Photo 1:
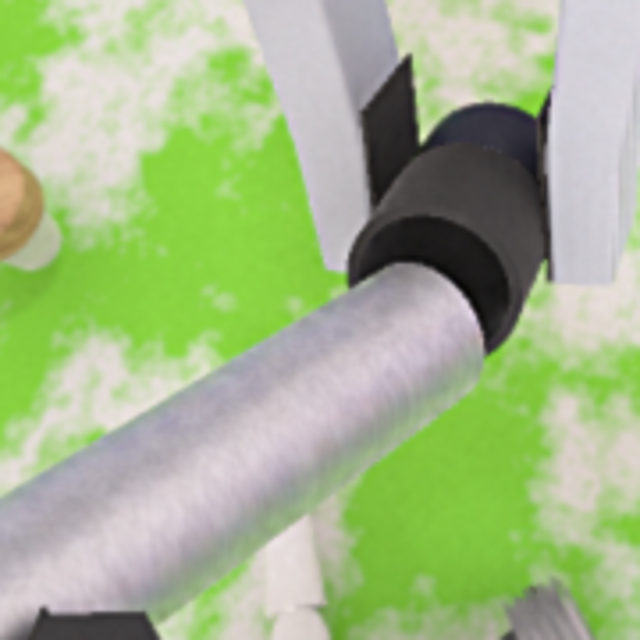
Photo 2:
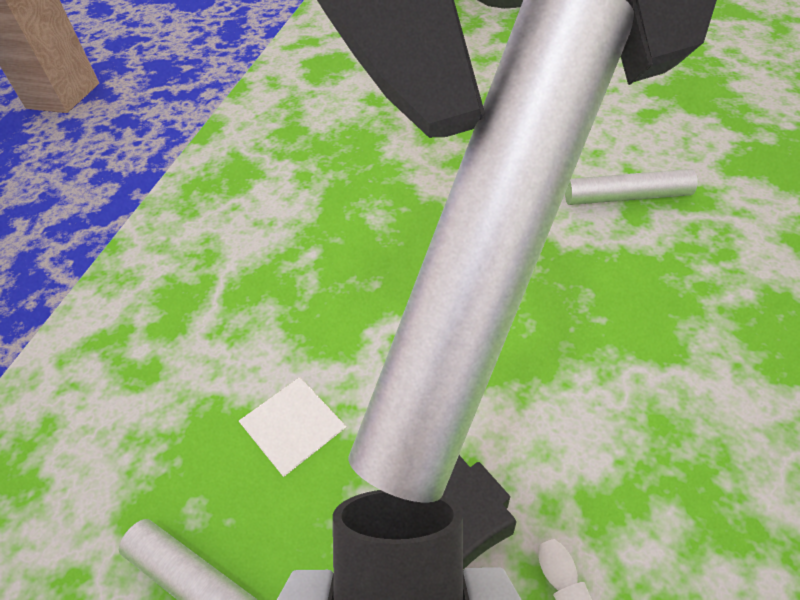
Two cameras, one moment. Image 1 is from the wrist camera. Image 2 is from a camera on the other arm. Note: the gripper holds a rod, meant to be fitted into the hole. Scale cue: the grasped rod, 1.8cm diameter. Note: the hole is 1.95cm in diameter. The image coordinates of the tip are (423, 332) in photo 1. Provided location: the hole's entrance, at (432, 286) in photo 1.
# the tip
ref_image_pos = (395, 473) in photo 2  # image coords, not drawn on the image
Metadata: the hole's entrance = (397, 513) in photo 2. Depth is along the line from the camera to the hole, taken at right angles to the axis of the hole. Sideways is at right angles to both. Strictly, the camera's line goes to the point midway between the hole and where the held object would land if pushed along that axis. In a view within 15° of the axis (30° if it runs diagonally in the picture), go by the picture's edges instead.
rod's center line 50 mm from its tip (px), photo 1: (97, 550)
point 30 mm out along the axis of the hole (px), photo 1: (354, 426)
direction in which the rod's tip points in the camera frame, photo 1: [0.59, -0.29, 0.75]
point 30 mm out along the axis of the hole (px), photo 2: (396, 341)
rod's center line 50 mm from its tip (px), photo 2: (500, 208)
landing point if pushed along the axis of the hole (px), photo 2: (396, 506)
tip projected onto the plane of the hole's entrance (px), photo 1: (436, 308)
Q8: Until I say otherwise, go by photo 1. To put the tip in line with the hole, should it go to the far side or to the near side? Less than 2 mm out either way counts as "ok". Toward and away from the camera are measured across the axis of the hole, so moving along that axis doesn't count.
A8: near side
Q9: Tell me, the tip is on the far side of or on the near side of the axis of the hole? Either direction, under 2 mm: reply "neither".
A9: far side
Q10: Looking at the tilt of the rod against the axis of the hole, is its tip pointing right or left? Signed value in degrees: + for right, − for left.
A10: 19.9
